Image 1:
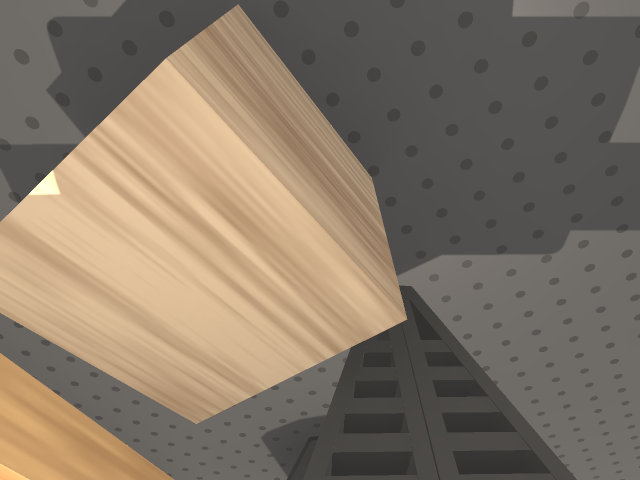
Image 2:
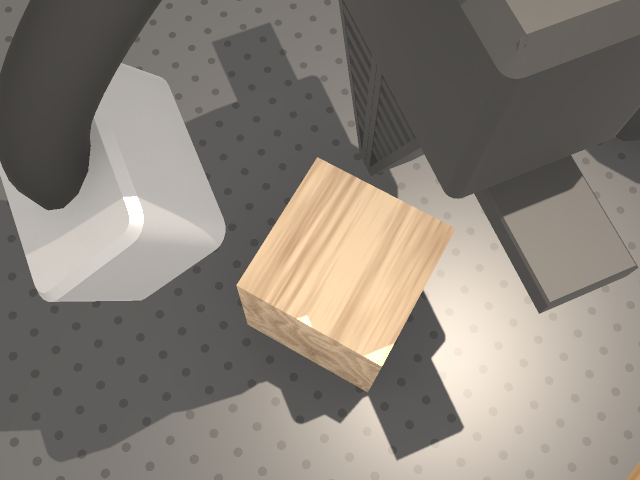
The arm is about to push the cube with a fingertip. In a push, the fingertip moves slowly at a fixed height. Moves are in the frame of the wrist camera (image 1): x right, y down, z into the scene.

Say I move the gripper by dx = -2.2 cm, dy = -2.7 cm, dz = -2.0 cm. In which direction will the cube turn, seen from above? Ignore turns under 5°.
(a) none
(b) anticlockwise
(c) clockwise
b

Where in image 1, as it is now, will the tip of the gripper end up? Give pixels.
[276, 163]
